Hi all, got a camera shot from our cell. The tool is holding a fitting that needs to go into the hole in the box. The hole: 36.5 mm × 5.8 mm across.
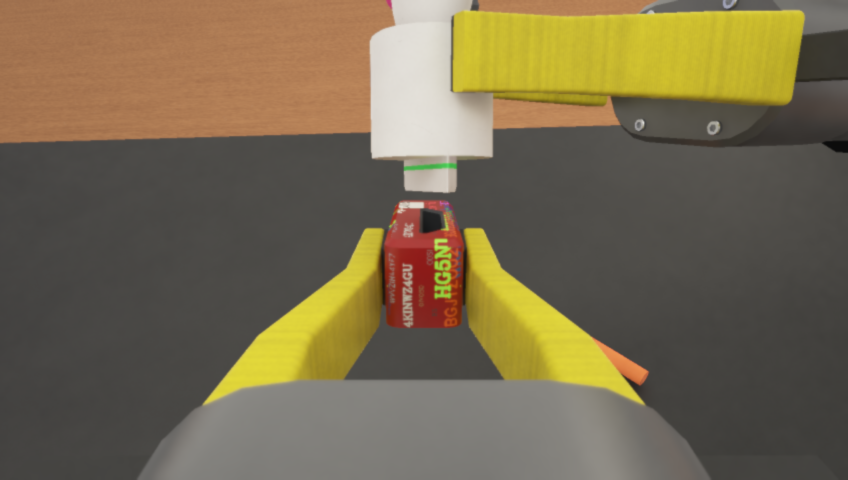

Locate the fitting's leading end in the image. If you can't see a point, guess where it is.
[431, 191]
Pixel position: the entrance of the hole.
[432, 219]
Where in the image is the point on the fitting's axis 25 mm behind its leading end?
[431, 105]
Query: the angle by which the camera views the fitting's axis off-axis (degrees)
89
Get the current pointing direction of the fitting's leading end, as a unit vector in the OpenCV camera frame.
[0.00, 0.99, 0.11]
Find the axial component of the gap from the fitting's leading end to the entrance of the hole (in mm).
9
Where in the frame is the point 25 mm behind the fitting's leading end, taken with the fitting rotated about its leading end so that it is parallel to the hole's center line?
[432, 104]
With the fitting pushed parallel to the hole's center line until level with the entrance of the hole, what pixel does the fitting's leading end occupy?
[431, 219]
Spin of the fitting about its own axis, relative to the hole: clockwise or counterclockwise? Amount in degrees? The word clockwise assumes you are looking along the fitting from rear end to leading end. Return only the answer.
21° counterclockwise
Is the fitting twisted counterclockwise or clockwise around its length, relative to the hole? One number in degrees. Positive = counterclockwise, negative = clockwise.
21
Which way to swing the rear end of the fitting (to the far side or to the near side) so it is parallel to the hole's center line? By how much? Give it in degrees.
7° to the near side
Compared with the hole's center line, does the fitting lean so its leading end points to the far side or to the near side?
Near side
